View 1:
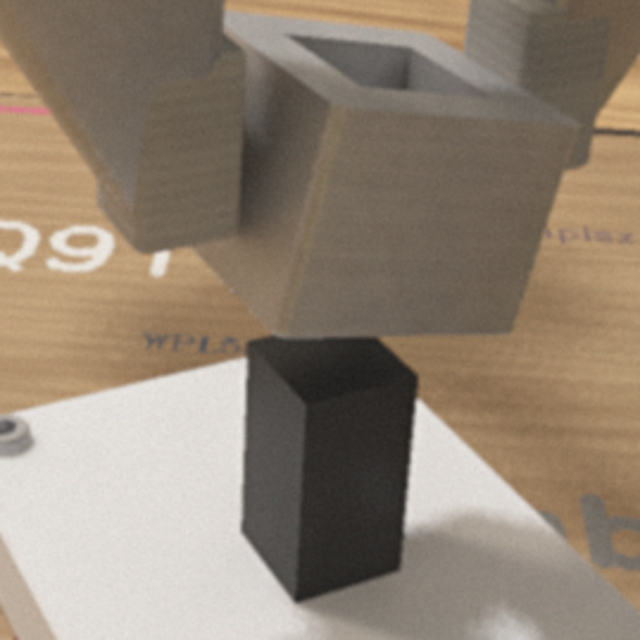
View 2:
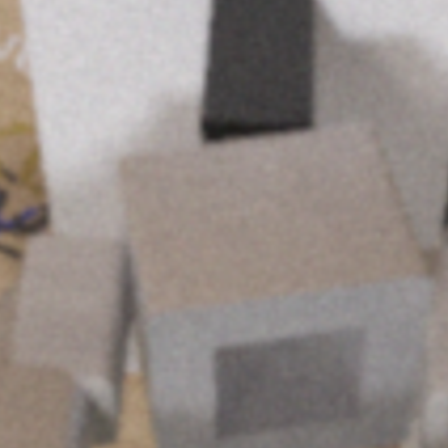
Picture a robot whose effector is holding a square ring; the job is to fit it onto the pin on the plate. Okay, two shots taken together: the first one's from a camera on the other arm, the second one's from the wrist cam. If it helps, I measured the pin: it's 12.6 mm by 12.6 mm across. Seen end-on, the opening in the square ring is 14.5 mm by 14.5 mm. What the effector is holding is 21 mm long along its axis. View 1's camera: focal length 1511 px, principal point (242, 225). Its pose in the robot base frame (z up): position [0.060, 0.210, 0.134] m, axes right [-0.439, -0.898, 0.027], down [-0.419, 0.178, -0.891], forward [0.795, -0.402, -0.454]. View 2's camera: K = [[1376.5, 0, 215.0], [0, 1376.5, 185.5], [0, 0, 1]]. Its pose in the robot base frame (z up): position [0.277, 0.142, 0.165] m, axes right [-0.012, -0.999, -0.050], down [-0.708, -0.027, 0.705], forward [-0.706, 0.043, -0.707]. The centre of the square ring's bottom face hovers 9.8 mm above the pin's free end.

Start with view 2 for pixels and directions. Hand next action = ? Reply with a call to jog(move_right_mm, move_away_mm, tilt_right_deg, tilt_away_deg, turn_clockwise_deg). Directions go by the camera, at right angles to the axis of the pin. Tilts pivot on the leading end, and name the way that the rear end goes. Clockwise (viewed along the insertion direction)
jog(0.7, -0.1, -13, 1, 0)
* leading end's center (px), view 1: (330, 272)
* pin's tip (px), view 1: (331, 358)
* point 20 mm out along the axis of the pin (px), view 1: (343, 175)
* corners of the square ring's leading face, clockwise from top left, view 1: (154, 212), (374, 219), (517, 336), (276, 339)
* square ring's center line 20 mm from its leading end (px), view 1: (384, 75)
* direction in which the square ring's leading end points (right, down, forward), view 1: [-0.23, 0.91, 0.35]
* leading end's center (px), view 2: (247, 228)
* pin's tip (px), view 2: (256, 163)
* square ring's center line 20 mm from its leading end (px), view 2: (286, 376)
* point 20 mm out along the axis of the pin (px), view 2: (251, 300)
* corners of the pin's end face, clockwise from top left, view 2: (199, 120), (315, 123), (311, 204), (201, 201)
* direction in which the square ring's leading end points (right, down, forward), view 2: [-0.17, -0.69, 0.70]
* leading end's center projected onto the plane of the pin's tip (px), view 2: (250, 164)
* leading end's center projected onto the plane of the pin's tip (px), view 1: (325, 360)
